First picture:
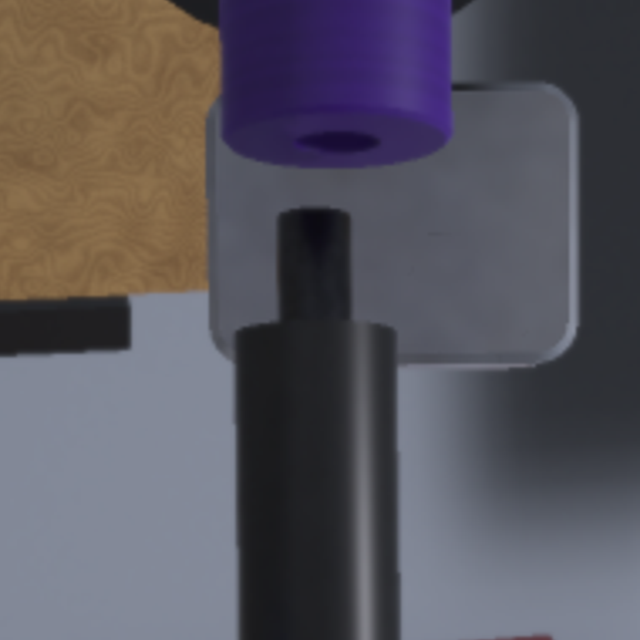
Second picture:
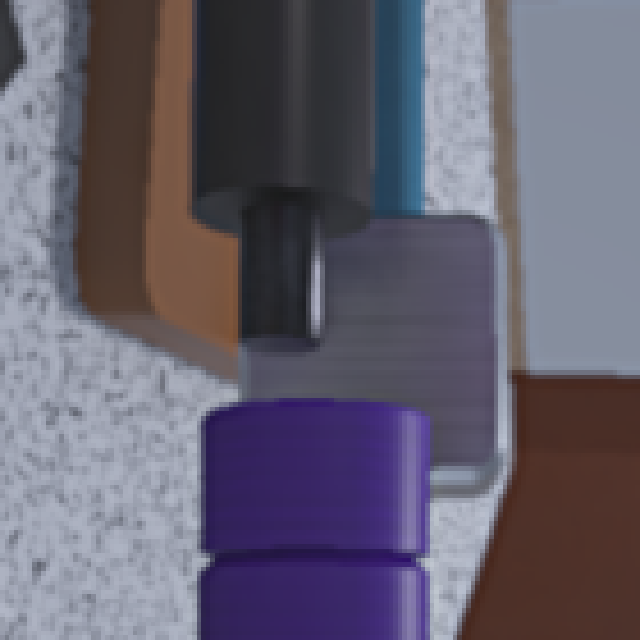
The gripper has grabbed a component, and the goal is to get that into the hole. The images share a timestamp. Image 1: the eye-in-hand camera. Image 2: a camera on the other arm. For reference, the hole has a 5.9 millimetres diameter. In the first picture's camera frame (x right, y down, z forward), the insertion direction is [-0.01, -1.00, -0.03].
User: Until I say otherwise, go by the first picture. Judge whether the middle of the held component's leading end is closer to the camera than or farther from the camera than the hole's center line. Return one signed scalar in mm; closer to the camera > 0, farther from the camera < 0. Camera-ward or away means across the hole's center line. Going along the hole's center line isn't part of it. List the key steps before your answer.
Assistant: Tip at (313, 216), hole at (336, 142)
Gap along the axis ≈ 3.4 mm
Pushed straight in, it lands at (313, 169)
Its miss has a component of 25.8 px farther from the camera
Scale that way ≈ 3.5 px/mm
Offset = 25.8 / 3.5 = 7.4 mm
Final answer: -7.4
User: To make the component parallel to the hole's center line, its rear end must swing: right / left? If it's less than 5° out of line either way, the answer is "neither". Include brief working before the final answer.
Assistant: Tip at (313, 216)
20 mm back along its center line: (317, 490)
If it were straight, that would be at (317, 490)
The difference has a component of 0.2 px right
At about 13.7 px/mm, that's 0.2 / 13.7 = 0.0 mm
Its rear end leans asin(0.0 / 20) = 0° that way
Final answer: neither
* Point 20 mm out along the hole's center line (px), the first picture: (340, 438)
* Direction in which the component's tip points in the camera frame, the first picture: [-0.01, -1.00, 0.00]
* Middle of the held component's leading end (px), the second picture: (280, 345)
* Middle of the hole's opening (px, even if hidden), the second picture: (315, 415)
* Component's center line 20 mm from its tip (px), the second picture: (283, 45)
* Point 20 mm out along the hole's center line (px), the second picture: (317, 129)
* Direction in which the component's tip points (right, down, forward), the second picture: [0.00, 0.99, -0.10]
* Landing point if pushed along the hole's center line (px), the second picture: (279, 398)
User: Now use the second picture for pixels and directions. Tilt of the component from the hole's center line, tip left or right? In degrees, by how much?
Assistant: 0°
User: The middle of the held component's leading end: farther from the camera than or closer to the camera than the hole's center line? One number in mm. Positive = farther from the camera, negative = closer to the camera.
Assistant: -7.2
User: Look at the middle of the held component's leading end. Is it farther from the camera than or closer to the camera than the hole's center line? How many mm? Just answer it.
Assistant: Closer, 7.2 mm
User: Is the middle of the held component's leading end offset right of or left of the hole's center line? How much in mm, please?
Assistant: Left, 2.4 mm
